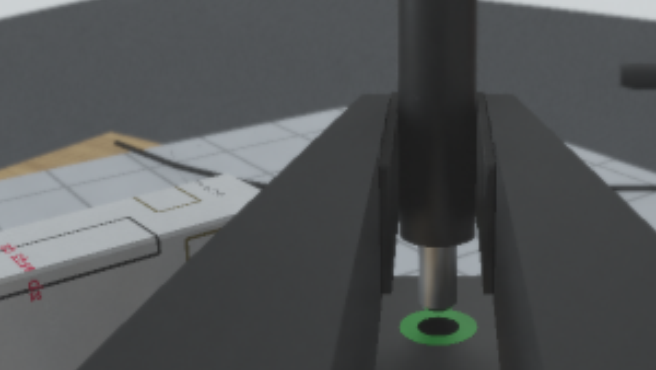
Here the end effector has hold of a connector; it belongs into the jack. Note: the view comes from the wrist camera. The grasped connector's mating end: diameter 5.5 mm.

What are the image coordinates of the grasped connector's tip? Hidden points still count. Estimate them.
(437, 306)
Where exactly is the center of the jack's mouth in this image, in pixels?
(438, 326)
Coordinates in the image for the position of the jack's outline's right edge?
(459, 326)
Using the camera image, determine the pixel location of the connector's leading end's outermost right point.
(451, 306)
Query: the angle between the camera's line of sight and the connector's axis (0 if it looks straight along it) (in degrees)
66°
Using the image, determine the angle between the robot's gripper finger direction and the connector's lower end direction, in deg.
92°
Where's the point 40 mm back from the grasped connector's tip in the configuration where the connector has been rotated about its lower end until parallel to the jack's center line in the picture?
(437, 29)
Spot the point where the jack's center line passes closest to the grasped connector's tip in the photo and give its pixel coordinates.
(438, 308)
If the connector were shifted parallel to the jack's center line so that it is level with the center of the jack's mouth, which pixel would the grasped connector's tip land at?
(437, 324)
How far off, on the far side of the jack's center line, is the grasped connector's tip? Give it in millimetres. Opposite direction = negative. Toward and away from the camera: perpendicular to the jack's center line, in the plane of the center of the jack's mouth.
1
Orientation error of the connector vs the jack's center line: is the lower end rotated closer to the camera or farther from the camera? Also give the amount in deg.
closer, 3°
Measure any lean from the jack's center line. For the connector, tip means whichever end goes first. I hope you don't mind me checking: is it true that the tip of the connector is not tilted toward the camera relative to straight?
No
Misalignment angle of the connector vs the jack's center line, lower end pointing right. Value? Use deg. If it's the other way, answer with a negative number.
0
